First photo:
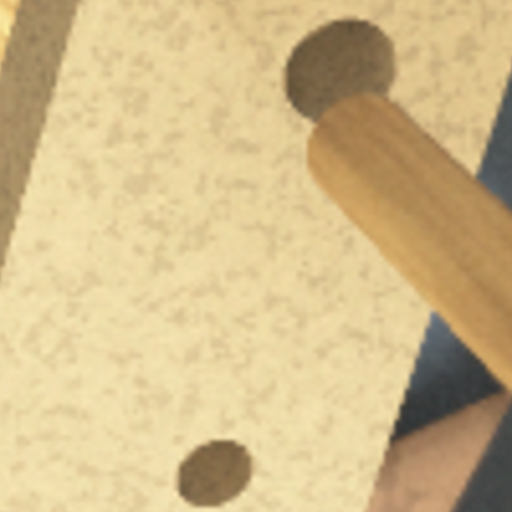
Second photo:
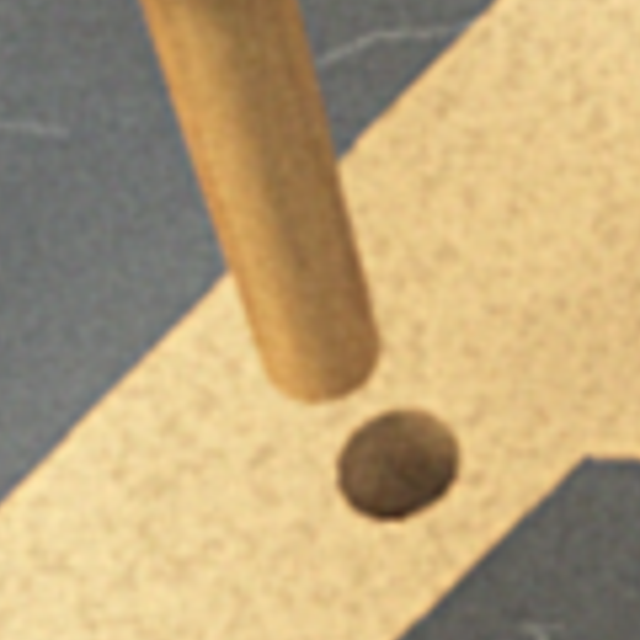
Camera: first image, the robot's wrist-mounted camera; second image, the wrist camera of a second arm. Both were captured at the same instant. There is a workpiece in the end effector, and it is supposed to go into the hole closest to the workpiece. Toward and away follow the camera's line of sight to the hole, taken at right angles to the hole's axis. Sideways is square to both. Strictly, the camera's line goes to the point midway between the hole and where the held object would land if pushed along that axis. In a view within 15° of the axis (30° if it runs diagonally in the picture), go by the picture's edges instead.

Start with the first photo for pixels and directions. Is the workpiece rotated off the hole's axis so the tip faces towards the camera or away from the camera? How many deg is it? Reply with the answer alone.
0°

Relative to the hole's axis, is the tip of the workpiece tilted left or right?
Left

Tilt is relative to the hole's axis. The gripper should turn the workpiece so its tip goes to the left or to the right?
So the tip goes to the right.

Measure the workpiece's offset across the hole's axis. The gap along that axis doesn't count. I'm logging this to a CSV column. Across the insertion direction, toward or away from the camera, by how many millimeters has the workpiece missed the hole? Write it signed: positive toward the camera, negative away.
2

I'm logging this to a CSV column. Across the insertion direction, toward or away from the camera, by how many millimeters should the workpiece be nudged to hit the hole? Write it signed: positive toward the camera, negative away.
-2

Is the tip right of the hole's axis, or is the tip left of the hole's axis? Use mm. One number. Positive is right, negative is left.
-2

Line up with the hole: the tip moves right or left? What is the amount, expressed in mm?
2 mm right

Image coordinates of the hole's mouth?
[341, 72]

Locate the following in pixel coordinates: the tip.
[355, 142]

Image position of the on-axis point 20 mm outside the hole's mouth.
[437, 221]

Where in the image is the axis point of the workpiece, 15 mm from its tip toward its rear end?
[458, 245]

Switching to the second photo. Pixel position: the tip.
[322, 356]

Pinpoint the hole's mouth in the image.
[398, 464]

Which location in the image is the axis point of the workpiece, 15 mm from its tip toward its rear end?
[278, 203]

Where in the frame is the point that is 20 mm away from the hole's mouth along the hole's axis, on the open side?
[304, 287]

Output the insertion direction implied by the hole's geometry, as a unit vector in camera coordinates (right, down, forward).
[0.11, 0.50, 0.86]

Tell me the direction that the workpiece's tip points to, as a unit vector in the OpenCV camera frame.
[-0.01, 0.53, 0.85]

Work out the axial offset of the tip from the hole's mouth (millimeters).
11

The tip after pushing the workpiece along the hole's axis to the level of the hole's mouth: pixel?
[370, 445]

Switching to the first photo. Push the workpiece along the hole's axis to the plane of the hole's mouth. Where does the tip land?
[308, 67]
